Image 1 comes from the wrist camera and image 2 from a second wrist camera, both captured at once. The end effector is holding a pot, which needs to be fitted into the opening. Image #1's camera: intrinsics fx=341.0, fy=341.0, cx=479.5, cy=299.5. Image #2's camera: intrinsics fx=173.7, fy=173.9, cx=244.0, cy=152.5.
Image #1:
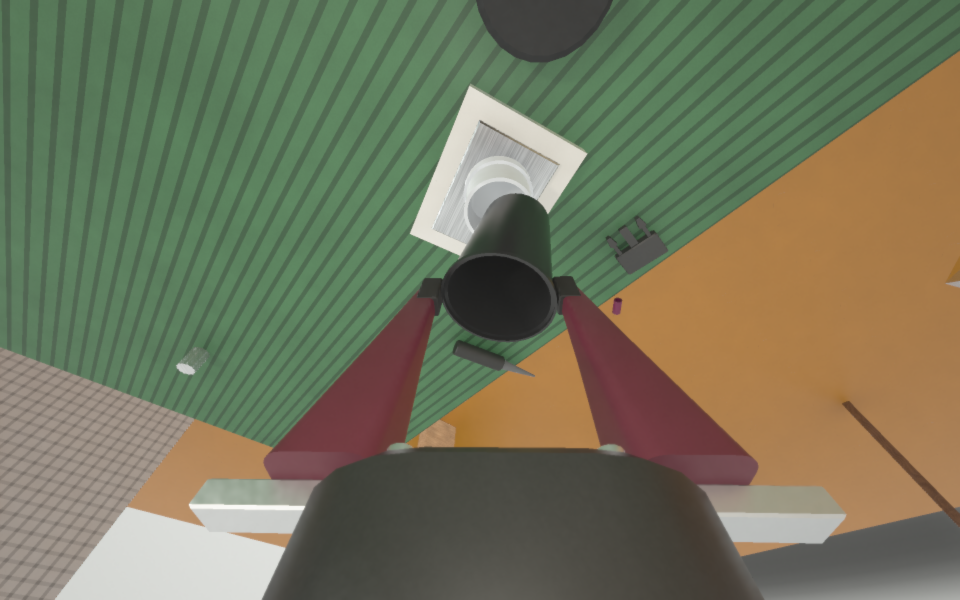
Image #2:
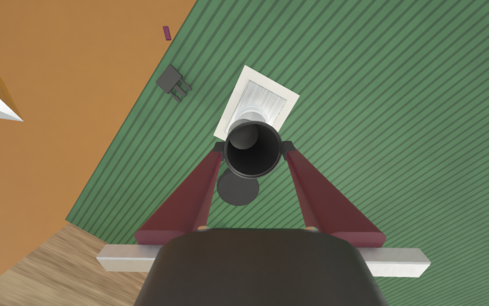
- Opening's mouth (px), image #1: (498, 213)
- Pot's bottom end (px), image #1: (516, 224)
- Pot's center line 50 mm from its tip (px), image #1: (502, 280)
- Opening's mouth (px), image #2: (251, 127)
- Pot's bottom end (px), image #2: (243, 134)
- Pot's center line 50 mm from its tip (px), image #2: (250, 146)
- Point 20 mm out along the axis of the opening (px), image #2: (251, 131)
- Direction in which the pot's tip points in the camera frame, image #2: [-0.14, -0.30, 0.94]
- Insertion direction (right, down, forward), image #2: [0.04, -0.38, 0.93]
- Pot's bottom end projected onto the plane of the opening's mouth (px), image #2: (244, 129)
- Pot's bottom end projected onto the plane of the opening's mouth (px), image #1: (513, 207)
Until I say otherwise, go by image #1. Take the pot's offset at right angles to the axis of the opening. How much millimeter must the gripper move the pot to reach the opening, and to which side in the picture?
9.4 mm to the left
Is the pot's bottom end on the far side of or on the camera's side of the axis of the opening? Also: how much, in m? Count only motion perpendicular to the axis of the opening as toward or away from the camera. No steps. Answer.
Camera's side, 0.0023 m
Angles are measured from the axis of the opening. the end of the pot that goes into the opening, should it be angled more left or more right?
left
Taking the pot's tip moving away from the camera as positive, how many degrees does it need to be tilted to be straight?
3°
